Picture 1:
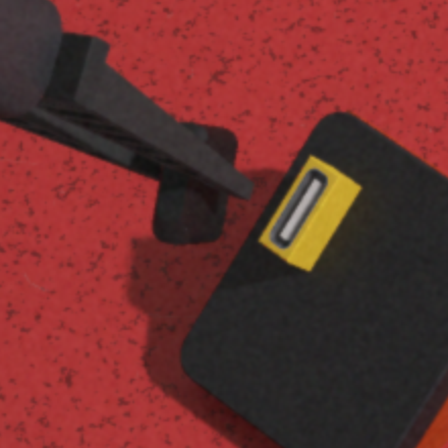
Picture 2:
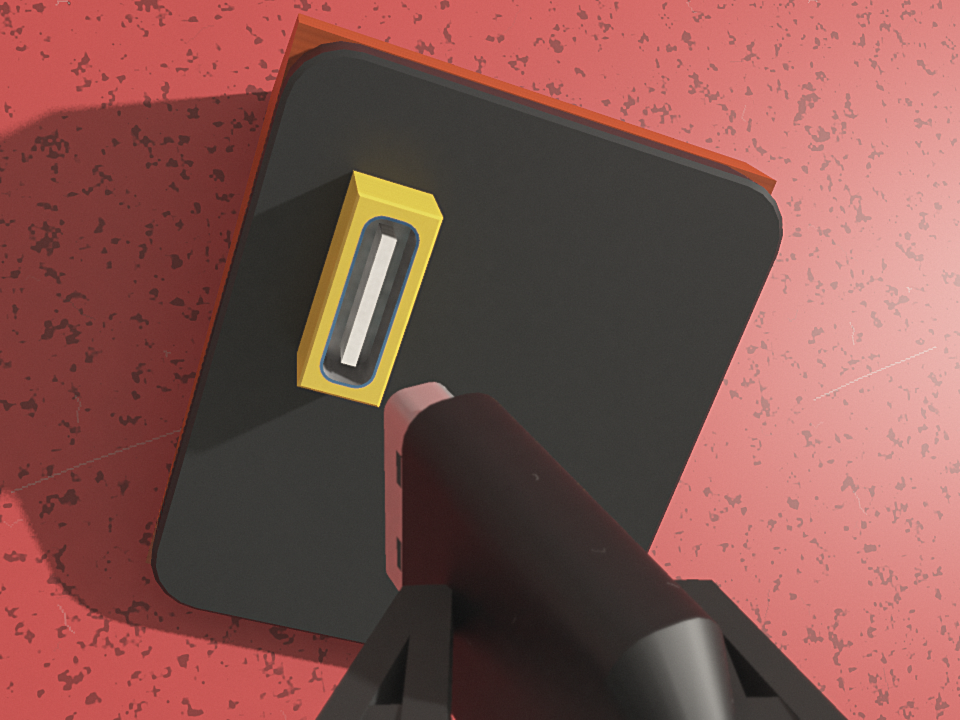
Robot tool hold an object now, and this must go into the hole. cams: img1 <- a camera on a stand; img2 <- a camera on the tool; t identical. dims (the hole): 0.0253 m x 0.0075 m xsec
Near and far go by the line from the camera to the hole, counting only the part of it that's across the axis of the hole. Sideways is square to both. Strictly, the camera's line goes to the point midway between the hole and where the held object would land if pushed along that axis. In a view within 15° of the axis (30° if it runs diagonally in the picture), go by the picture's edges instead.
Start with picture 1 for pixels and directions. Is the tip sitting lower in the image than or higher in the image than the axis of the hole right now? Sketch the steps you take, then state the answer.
Tip at [218, 184], hole at [298, 208]
Gap along the axis ≈ 48.7 mm
Pushed straight in, it lands at [301, 222]
Its miss has a component of 11.9 px down in the image
Scale that way ≈ 3.32 px/mm
Offset = 11.9 / 3.32 = 3.6 mm
So: Lower
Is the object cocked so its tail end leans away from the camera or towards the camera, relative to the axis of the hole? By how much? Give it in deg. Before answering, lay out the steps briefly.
If it were straight, the object would be seen about 33° from end-on
It's seen about 13° from end-on
Its tail end leans 33 - 13 = 20° towards the camera, so its tip points away from the camera
So: Towards, 20 deg
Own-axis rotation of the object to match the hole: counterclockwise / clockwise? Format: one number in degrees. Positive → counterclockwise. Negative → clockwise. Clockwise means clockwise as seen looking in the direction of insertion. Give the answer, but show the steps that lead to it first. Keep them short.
Across its tip, its midline runs from [210, 229] to [226, 140]
Matched to the hole, that would run from [195, 223] to [240, 146]
So it's rolled about 20° counterclockwise
So: -20
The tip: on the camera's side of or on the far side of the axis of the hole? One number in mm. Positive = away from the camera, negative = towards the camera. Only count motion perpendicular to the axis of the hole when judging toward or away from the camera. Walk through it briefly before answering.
Picture 1: tip at [218, 184], hole at [298, 208]
Picture 2: tip at [414, 484], hole at [368, 304]
Let g be the gap along the axis, d the offset away from picture 1's camera, and s the offset downward in picture 1
s ≈ 3.6 mm
In picture 1 it looks 22.9 mm out along the axis: 0.52 g + 0.86 d = 22.9
In picture 2 it looks 1.5 mm across the axis (right is positive): -0.95 d - 0.31 s = 1.5
Solving: g = 48.6 mm, d = -2.8 mm
So: -2.8
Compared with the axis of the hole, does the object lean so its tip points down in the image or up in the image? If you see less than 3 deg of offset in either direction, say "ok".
Up
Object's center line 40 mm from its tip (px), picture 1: [183, 183]
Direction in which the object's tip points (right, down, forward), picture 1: [0.04, -0.18, 0.98]
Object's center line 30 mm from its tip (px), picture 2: [560, 667]
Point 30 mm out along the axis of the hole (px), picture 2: [383, 383]
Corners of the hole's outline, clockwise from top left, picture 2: [370, 214], [420, 229], [367, 389], [318, 376]
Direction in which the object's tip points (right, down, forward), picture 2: [-0.46, -0.46, 0.76]
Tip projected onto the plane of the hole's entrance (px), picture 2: [383, 329]
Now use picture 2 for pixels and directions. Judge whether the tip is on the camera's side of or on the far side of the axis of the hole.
Far side
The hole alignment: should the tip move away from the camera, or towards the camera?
Towards
